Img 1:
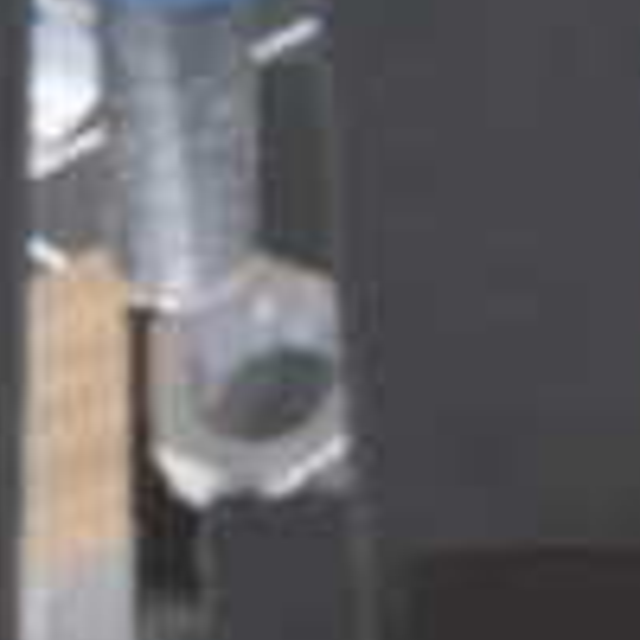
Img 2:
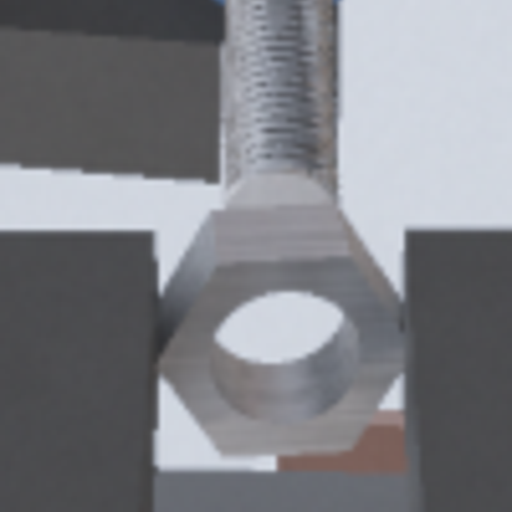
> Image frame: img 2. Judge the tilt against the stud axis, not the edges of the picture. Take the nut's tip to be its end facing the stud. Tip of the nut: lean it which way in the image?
Right
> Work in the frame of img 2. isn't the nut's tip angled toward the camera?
no
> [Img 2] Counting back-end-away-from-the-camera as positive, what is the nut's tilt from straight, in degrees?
-13 degrees
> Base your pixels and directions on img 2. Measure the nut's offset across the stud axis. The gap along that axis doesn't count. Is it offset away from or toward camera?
Toward
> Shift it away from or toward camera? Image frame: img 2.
Away
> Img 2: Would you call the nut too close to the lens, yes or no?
Yes
